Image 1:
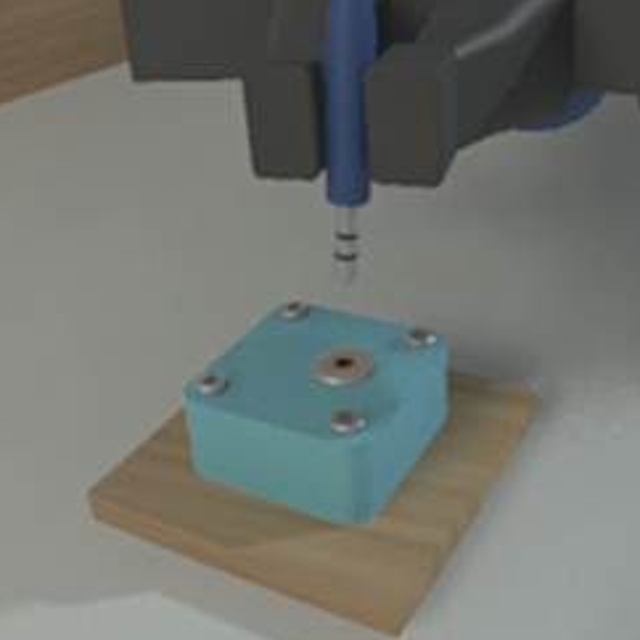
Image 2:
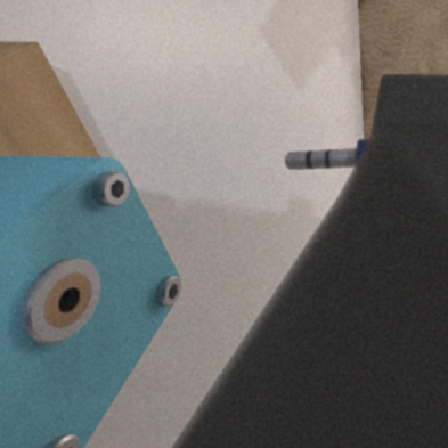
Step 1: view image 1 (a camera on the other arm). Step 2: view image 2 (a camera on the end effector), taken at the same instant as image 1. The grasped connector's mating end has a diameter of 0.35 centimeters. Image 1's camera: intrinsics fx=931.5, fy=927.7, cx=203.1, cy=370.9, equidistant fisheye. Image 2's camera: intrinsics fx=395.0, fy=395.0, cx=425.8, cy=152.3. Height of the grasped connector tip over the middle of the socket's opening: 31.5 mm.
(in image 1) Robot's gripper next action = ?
Swing the grasped connector's tail end 5° left, pivoting on its tip. Move the grasped connector 1.1 mm left and 25.3 mm away from the camera. Then push it straight in.

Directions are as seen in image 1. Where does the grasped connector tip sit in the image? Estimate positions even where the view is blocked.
[345, 279]

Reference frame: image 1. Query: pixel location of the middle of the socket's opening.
[344, 363]

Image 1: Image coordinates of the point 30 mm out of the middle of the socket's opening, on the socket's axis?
[335, 223]

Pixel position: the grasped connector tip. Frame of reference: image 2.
[287, 160]

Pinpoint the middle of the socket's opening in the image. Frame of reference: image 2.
[69, 299]

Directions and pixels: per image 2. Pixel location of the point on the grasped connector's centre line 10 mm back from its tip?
[339, 158]

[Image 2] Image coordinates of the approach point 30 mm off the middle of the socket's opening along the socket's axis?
[252, 304]

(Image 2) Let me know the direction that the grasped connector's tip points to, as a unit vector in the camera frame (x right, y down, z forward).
[-1.00, 0.05, 0.07]

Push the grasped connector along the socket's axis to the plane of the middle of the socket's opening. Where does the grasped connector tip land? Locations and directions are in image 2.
[121, 157]

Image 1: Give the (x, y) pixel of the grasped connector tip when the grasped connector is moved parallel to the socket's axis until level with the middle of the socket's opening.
[353, 439]

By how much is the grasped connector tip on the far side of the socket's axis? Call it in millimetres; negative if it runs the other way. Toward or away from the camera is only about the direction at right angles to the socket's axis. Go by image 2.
+5.8

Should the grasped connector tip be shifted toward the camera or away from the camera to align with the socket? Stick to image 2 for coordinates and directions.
Toward
